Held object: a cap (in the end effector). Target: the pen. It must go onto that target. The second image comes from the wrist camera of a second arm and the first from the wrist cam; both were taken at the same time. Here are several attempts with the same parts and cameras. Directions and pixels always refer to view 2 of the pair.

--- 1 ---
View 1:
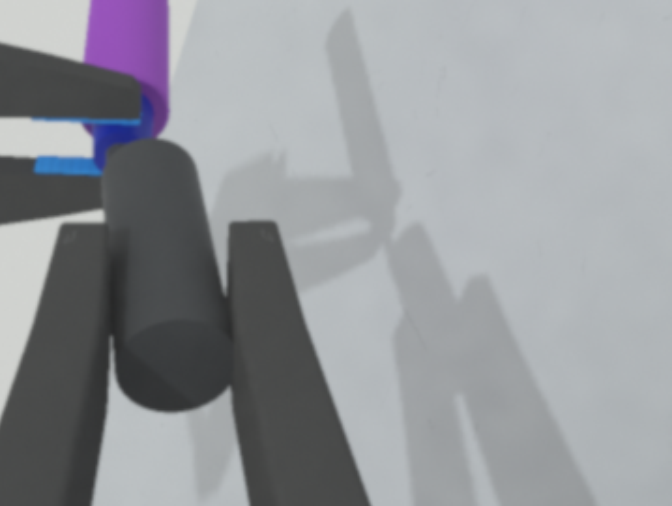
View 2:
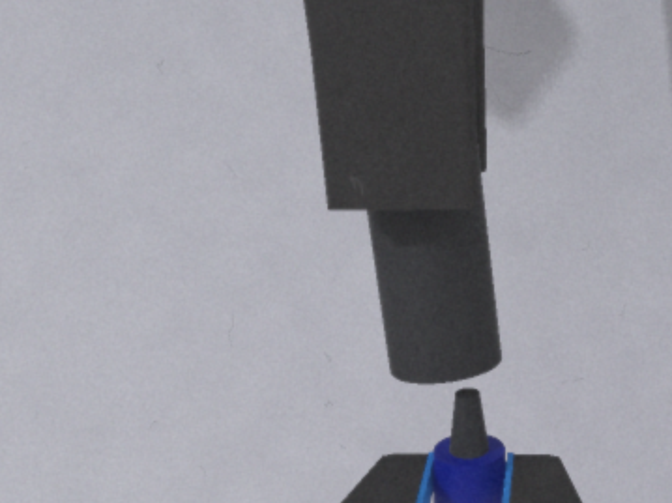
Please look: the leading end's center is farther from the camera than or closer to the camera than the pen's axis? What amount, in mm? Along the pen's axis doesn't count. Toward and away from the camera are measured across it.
5.6 mm farther
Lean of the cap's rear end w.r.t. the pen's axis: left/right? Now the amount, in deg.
4.9 degrees left
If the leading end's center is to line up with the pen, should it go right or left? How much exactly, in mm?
2.9 mm right
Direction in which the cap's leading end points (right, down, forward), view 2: [0.10, 0.96, 0.24]

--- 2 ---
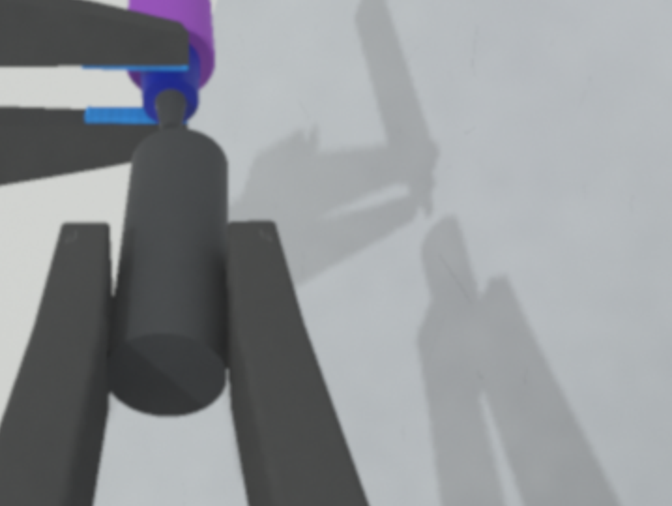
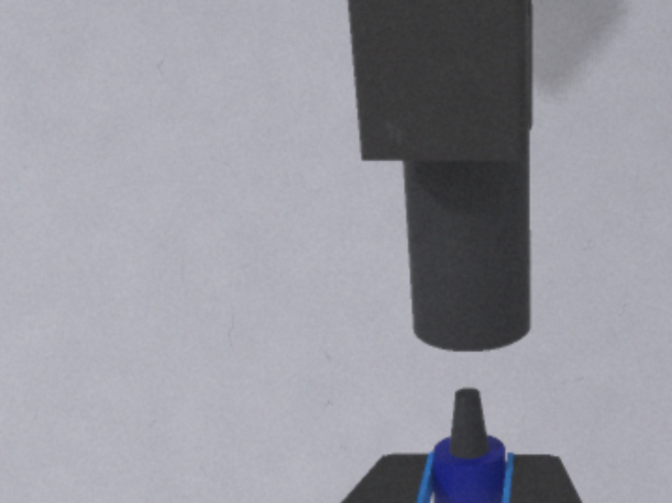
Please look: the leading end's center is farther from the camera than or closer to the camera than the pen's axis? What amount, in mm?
1.4 mm farther
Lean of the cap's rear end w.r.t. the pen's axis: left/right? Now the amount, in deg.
0.4 degrees left
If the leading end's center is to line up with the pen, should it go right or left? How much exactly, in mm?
1.0 mm left
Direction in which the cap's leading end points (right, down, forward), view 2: [0.00, 0.92, 0.38]

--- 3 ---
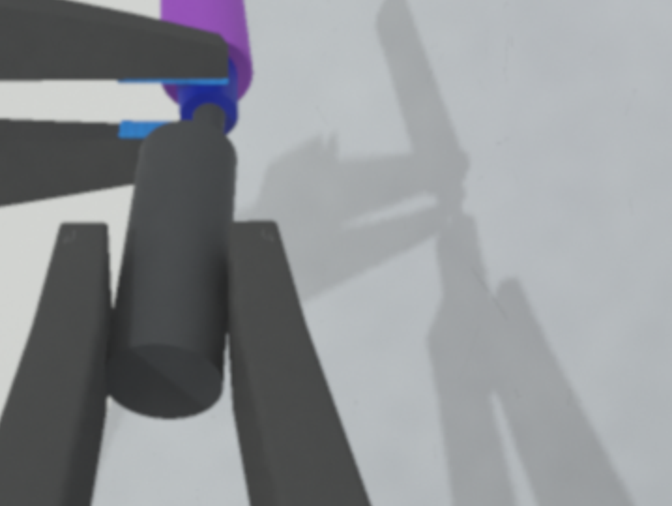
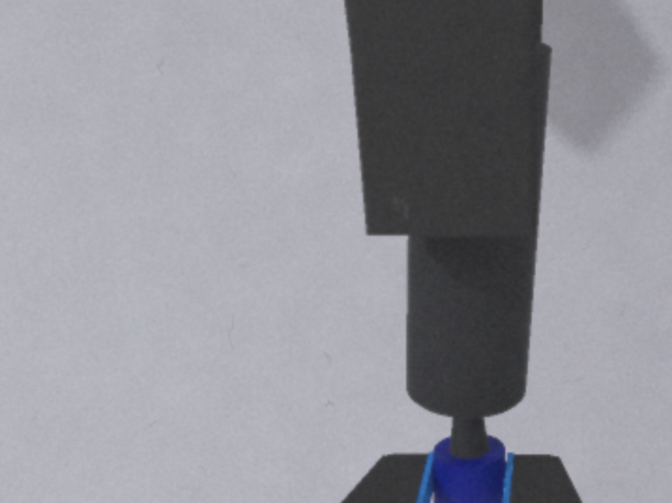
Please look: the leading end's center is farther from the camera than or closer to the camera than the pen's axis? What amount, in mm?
3.9 mm closer
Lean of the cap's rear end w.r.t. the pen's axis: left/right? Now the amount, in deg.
3.8 degrees right
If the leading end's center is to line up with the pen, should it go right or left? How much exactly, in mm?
0.2 mm right
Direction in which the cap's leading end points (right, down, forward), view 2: [-0.07, 0.91, 0.42]

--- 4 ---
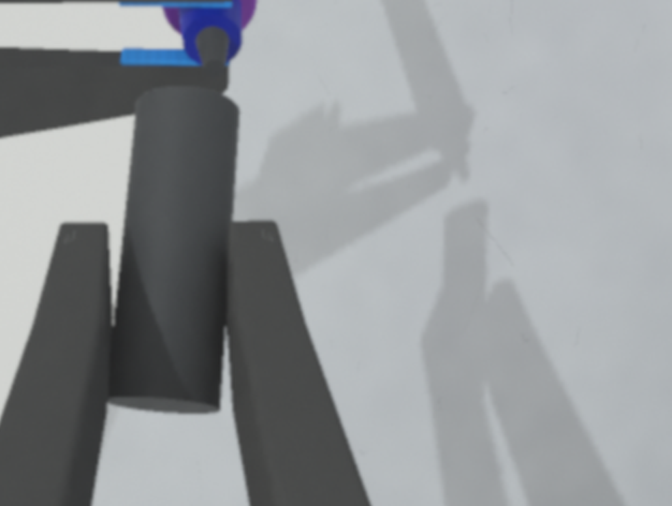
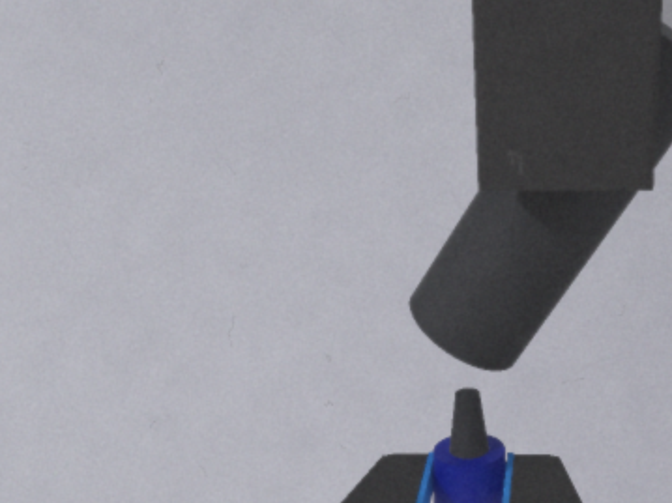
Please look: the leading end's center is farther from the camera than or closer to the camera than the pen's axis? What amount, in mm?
4.6 mm closer
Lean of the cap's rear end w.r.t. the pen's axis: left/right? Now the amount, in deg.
31.9 degrees right
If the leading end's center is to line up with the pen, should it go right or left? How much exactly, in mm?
0.4 mm right
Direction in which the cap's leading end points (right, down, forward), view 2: [-0.54, 0.76, 0.37]
